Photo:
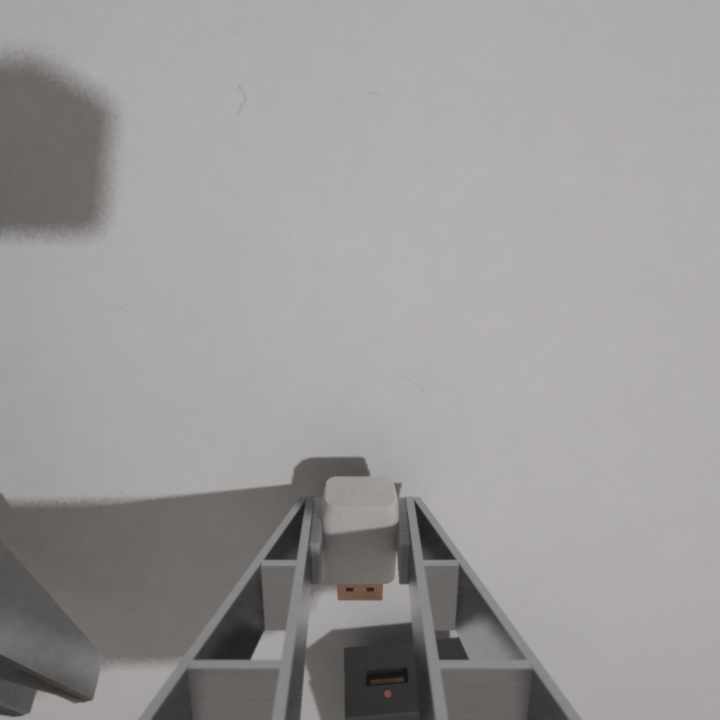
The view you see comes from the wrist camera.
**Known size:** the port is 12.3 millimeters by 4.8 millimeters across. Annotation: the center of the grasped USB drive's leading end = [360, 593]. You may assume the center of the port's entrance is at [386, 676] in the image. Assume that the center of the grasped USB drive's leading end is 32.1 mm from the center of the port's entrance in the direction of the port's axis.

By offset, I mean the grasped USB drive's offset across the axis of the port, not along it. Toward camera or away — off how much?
6.8 mm away from the camera.

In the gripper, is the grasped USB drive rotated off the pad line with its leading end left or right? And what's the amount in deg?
0°

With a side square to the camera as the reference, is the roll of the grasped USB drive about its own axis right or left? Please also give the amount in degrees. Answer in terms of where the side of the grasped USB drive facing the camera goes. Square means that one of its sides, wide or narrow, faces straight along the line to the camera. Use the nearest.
0°

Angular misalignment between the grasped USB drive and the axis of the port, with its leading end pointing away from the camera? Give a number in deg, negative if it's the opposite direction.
+5

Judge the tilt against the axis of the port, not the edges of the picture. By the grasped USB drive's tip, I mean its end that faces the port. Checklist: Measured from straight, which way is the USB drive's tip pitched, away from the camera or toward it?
The tip is pitched 5° away from the camera.

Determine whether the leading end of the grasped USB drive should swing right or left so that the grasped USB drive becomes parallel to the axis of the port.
Right

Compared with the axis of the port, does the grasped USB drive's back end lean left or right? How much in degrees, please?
Right, 6°

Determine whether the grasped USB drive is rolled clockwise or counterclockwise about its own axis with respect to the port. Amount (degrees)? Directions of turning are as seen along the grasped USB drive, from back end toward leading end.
Clockwise, 2°
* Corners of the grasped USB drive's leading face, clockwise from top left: [337, 585], [382, 585], [382, 600], [337, 600]
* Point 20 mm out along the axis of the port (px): [379, 638]
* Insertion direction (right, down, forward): [0.12, 0.79, 0.60]
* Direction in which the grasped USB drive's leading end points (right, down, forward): [0.00, 0.75, 0.67]
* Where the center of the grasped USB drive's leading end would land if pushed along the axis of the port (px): [372, 657]
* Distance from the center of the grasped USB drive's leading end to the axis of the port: 7.4 mm
